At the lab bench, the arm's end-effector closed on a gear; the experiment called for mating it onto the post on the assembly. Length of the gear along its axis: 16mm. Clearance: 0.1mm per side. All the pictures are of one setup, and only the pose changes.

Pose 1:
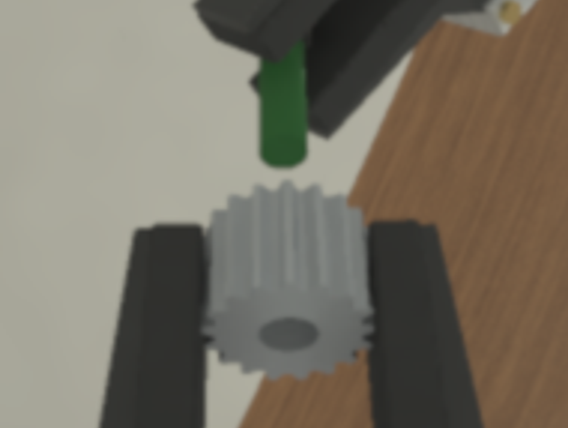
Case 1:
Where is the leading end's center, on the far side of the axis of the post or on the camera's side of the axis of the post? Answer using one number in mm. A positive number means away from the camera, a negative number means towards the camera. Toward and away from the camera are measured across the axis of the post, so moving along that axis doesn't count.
0

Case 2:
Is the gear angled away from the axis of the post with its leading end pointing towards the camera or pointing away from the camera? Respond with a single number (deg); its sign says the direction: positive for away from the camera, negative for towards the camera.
0
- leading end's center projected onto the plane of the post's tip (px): x=283, y=152
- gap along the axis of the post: 16 mm

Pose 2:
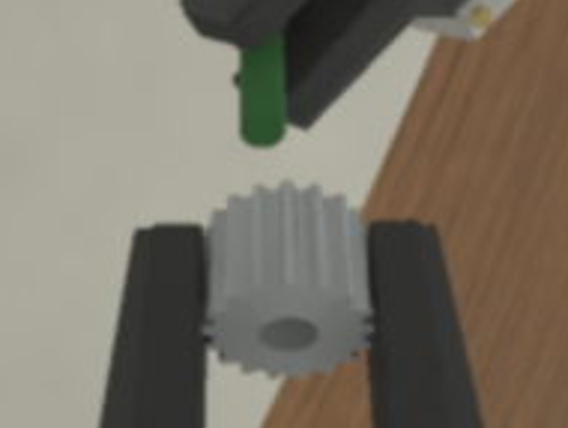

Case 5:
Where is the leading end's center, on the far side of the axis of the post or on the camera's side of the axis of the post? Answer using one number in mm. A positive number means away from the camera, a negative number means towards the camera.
-1

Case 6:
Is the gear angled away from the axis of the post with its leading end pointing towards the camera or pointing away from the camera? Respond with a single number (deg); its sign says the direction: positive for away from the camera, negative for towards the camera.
-5
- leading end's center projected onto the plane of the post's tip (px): x=281, y=123
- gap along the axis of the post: 24 mm

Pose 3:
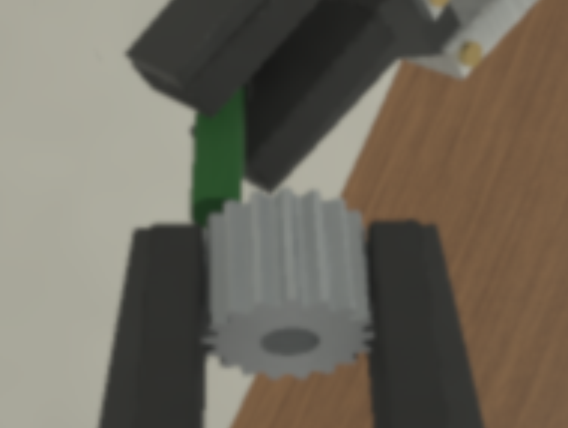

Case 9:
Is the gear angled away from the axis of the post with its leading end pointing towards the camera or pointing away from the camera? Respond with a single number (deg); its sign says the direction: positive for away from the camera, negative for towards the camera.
-6
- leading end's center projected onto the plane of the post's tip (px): x=283, y=214
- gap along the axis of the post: 4 mm

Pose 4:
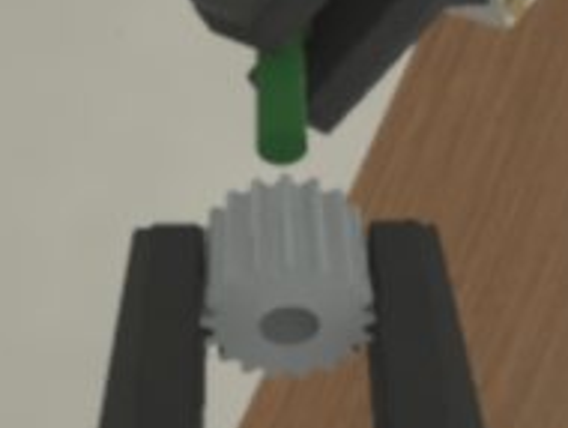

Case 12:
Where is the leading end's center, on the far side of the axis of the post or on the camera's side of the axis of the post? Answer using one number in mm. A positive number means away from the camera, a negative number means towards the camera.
4

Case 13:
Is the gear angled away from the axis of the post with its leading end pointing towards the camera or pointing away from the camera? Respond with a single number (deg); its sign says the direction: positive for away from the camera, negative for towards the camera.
6
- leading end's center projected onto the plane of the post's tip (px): x=282, y=169
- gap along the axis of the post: 12 mm

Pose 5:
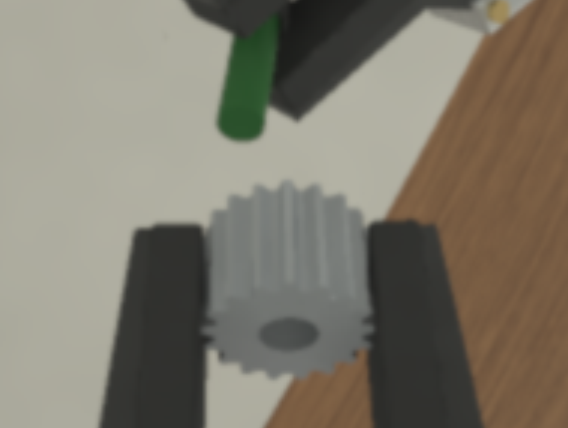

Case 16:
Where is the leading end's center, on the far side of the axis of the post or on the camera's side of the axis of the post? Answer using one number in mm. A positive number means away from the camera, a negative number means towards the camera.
1

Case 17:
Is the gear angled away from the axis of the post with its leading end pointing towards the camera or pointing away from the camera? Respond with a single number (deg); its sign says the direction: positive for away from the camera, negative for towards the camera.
-1
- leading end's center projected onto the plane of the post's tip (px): x=296, y=136
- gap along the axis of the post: 19 mm

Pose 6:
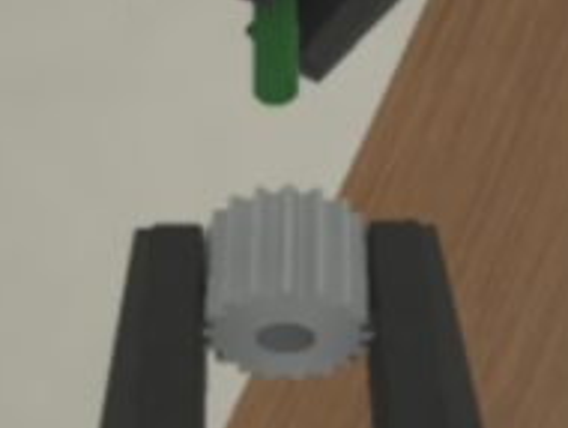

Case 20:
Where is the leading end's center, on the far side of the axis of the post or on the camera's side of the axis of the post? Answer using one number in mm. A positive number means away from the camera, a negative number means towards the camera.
0

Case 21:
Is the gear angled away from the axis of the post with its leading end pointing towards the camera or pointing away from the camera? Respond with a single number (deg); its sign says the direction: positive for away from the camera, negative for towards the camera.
-2
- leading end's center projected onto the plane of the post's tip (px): x=284, y=87
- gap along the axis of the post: 29 mm

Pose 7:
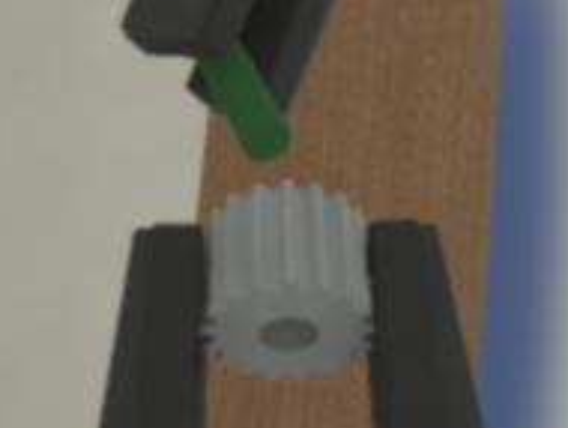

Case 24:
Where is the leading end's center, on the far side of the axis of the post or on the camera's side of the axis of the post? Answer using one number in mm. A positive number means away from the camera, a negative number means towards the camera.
2

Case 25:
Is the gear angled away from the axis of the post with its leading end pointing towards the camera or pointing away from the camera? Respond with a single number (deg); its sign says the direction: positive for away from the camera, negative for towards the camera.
7
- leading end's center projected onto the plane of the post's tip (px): x=249, y=164
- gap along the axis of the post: 14 mm

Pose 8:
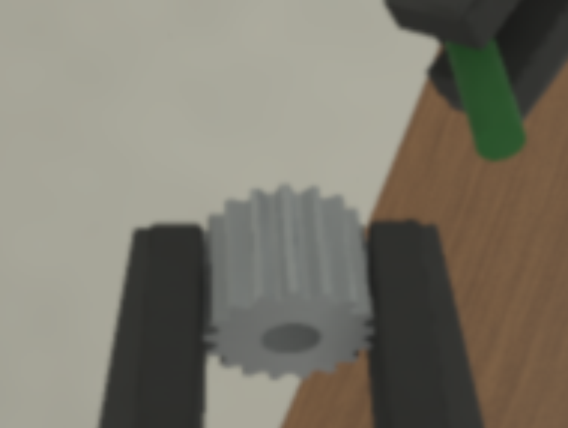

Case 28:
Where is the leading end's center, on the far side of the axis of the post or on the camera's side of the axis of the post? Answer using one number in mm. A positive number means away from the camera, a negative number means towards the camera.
1

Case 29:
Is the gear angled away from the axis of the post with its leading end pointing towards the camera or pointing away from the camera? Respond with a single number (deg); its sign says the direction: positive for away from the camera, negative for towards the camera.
-3
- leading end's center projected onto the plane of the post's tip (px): x=279, y=192
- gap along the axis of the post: 8 mm
